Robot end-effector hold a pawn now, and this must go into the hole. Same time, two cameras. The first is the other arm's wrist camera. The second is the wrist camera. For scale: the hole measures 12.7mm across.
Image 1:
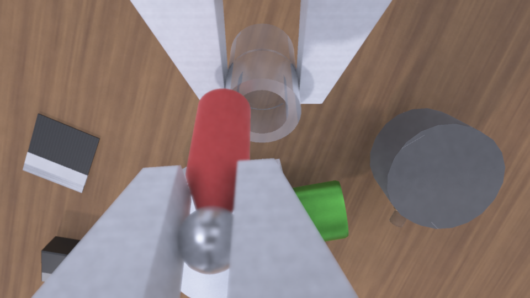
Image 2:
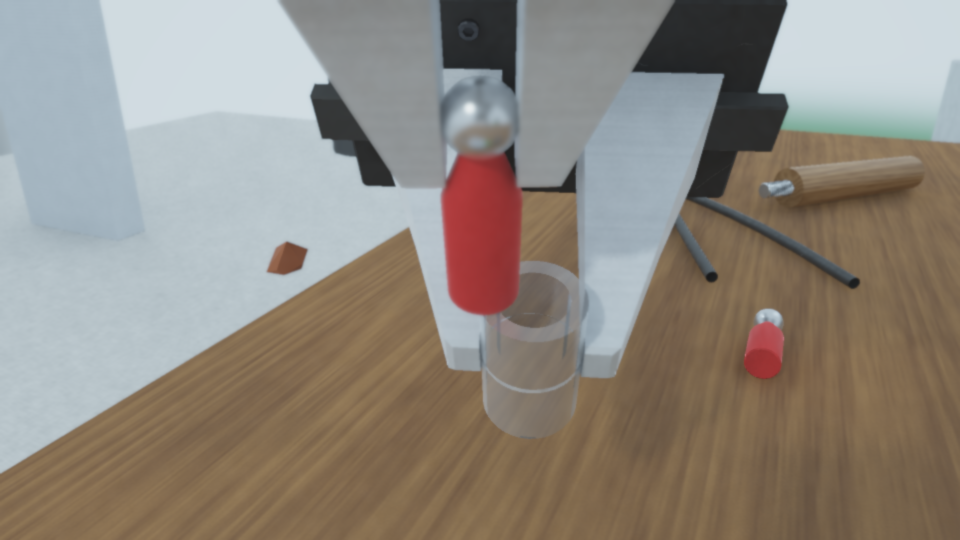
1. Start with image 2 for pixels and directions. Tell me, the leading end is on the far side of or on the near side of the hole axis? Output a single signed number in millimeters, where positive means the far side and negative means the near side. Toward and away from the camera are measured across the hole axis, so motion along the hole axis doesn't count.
1.9

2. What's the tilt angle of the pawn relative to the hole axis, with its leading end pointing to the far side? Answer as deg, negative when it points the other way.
3

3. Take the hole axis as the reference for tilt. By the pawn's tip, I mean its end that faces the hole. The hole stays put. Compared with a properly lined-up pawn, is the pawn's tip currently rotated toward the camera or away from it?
The tip is rotated 3° away from the camera.

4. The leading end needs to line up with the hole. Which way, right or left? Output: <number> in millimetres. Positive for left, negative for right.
-8.6
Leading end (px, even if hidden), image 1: (224, 108)
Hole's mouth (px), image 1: (261, 112)
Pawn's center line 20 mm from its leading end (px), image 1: (218, 172)
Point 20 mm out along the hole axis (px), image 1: (261, 172)
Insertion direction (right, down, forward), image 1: [0.00, -0.66, 0.75]
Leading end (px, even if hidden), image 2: (483, 289)
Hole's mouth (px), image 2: (533, 299)
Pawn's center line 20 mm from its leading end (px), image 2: (481, 202)
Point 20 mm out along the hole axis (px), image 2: (537, 209)
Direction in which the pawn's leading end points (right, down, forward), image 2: [0.02, 0.67, 0.74]
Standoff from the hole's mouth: 0.4 mm
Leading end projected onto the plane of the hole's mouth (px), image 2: (483, 290)
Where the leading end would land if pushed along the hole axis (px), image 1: (224, 107)
